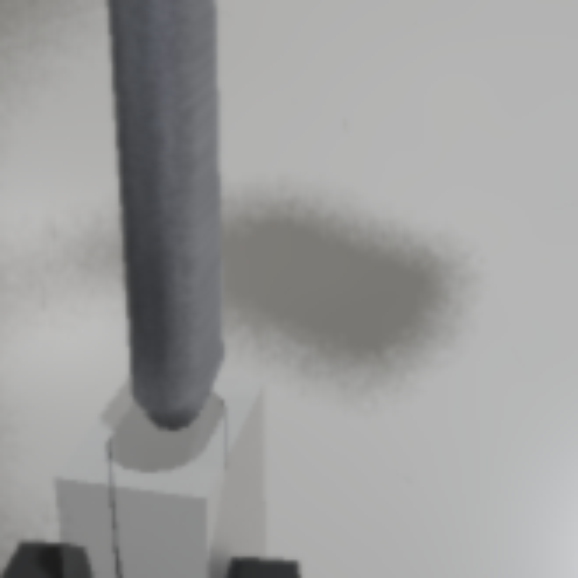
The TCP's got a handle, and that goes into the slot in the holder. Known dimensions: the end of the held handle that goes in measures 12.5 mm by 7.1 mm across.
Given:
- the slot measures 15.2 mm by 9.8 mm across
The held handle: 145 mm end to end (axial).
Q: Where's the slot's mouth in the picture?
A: (167, 425)

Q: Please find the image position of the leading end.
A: (180, 408)

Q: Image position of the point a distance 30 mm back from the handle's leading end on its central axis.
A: (168, 126)

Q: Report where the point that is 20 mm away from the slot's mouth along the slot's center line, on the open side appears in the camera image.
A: (159, 246)

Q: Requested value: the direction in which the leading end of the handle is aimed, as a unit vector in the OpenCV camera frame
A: [-0.05, 0.92, 0.38]

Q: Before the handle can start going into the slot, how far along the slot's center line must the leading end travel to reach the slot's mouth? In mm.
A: 2 mm

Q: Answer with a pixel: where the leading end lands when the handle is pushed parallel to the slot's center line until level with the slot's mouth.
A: (181, 424)

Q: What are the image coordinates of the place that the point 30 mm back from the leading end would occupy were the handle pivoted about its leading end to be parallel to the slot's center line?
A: (168, 126)

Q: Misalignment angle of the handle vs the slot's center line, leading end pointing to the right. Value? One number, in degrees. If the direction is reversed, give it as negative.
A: 0
